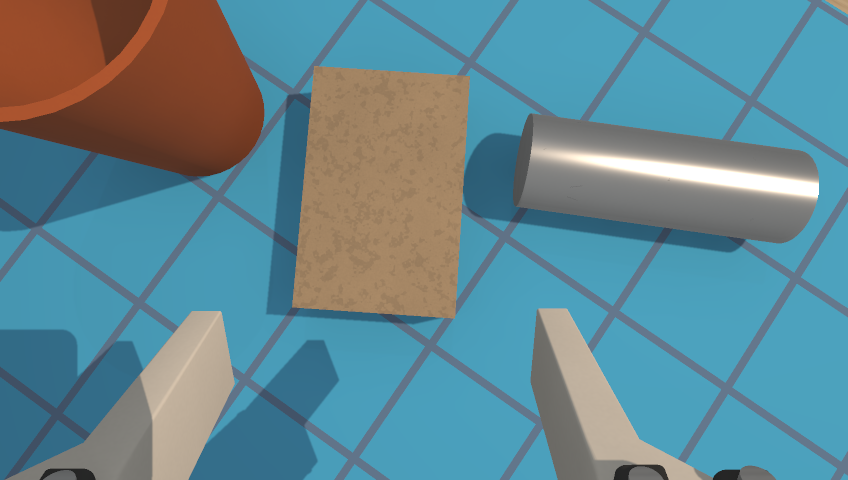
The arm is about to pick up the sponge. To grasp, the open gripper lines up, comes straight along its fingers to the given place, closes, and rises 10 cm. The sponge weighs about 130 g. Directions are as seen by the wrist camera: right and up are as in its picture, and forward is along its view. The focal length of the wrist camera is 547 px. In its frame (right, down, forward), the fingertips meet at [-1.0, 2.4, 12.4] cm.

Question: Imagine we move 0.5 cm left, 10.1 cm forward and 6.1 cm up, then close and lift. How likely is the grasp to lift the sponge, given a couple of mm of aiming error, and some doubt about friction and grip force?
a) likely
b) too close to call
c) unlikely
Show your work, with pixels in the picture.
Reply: Open fingertips: [303, 150] and [471, 149]
Their height above the table: 1.8 cm
Way in: clear.
The fingers overlap it by 1.6 cm from their tips.
Width at the pads: 6.3 cm
Once gripped, the pads press on it about 5° from head-on.
Weight: about 130 g
Center of mass: [385, 195]
The pads can hold that.
Answer: a

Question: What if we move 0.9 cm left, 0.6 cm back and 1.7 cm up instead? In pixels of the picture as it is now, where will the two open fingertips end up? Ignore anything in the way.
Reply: [176, 276] and [497, 274]

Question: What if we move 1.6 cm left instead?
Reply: [157, 350] and [462, 348]

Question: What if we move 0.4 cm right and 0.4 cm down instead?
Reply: [248, 364] and [553, 362]

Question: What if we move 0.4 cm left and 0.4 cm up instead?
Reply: [212, 331] and [517, 329]

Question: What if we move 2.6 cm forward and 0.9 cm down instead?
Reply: [262, 363] and [514, 361]

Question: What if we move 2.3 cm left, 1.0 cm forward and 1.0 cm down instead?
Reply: [149, 382] and [431, 380]

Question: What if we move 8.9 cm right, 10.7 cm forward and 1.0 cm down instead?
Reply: [529, 322] and [693, 321]
